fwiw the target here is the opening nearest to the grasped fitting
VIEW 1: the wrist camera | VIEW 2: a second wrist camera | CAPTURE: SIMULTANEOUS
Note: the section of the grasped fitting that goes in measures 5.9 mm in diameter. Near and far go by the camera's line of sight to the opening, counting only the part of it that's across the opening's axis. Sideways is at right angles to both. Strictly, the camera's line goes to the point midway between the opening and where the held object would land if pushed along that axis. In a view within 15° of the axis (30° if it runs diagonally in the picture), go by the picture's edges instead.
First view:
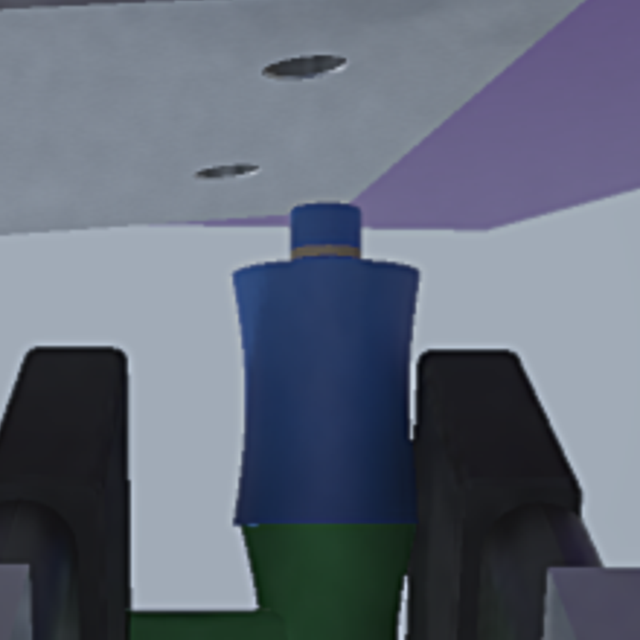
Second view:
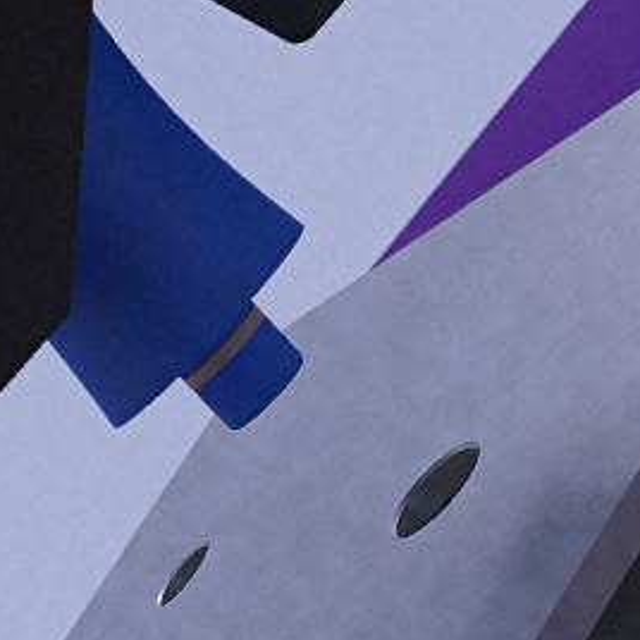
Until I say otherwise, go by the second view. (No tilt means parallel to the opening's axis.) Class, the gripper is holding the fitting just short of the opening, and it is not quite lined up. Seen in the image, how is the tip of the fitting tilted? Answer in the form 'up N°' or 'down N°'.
down 5°
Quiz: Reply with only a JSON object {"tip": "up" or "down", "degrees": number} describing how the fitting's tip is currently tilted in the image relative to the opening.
{"tip": "down", "degrees": 5}
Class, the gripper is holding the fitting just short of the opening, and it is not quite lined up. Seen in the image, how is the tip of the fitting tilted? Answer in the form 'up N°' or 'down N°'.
down 5°
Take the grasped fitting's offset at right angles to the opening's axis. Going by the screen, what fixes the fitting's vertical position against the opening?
Bring it higher
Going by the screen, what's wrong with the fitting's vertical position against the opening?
It's low
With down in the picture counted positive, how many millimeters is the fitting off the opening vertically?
2.0 mm
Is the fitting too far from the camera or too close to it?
Too far from the camera, by 1.8 mm.
